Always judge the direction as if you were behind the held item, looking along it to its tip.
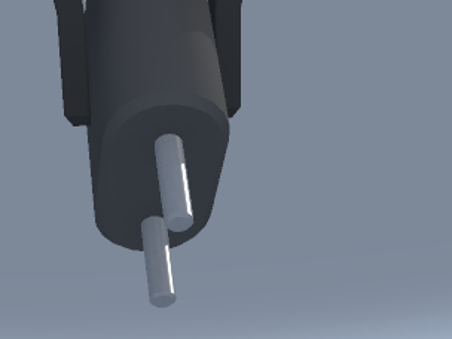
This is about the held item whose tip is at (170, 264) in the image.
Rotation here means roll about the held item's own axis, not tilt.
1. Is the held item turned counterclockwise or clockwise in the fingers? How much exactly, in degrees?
6° counterclockwise
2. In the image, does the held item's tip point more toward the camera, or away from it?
toward
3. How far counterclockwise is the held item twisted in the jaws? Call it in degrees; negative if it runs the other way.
6
